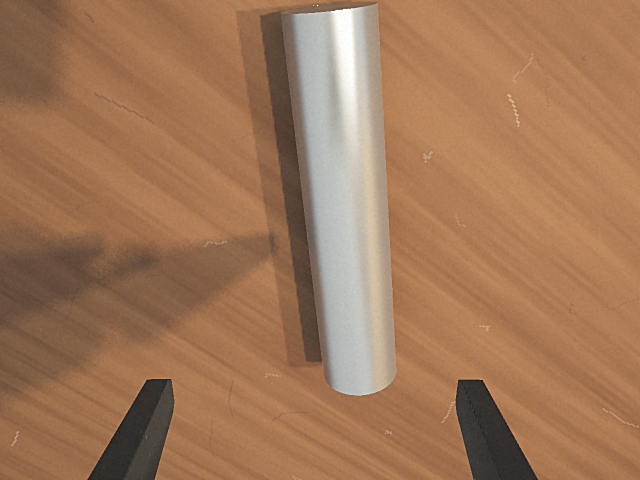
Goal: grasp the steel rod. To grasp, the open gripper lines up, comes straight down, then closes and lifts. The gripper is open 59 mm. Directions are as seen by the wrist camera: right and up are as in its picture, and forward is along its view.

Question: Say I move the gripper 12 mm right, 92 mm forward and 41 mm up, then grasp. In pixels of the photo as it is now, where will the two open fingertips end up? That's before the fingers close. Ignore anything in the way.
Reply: (268, 213) and (429, 213)

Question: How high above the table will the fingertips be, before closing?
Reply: 14 mm

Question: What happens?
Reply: It's held firmly, and lifts cleanly.

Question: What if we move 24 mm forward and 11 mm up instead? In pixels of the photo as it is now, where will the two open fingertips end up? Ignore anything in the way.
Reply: (197, 320) and (434, 321)

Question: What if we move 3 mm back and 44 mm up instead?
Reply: (169, 179) and (460, 179)

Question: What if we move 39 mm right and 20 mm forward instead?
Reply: (354, 368) and (597, 369)

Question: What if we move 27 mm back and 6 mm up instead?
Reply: (129, 397) and (496, 397)

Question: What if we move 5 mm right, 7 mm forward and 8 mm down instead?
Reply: (206, 418) and (473, 418)

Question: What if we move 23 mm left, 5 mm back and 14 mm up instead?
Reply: (51, 324) and (347, 325)
